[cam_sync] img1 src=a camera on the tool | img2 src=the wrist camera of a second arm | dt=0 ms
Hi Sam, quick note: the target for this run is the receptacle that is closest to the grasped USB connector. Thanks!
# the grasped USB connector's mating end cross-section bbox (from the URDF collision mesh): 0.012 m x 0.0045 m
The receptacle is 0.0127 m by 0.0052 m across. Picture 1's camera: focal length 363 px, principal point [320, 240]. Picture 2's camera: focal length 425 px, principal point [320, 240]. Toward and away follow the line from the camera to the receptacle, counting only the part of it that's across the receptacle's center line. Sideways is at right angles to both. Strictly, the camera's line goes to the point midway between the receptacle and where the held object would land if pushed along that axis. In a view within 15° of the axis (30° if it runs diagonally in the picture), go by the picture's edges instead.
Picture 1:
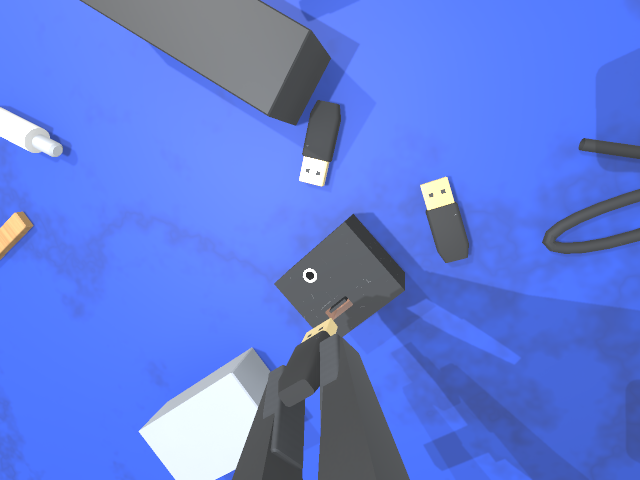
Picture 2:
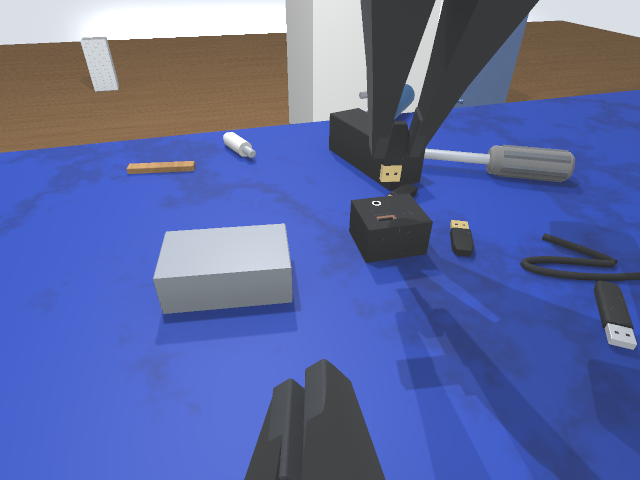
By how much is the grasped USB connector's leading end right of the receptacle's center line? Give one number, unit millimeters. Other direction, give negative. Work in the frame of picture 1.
-2.4

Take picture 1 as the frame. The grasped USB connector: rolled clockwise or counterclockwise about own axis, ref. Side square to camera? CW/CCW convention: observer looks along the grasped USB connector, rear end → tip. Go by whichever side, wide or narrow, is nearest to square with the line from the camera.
clockwise

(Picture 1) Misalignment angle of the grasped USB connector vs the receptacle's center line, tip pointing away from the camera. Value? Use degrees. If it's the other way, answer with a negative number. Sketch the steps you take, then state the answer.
If it were straight, the grasped USB connector would be seen about 29° from end-on
It's seen about 29° from end-on
Its rear end leans 29 - 29 = 0°
Answer: 0
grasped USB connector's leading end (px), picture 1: [321, 329]
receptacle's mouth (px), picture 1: [338, 308]
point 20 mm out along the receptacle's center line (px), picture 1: [329, 327]
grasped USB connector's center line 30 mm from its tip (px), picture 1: [302, 376]
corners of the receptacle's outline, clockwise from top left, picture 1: [324, 312], [345, 295], [353, 304], [332, 320]
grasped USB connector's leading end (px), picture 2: [389, 180]
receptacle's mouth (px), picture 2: [386, 217]
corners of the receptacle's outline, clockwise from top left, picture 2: [376, 216], [394, 214], [397, 218], [378, 221]
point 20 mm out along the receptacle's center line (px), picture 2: [389, 191]
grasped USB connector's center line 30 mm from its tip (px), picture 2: [396, 135]
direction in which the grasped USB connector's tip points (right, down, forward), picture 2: [-0.03, 0.79, 0.61]
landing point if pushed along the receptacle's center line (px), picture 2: [385, 215]
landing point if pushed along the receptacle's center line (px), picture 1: [335, 303]
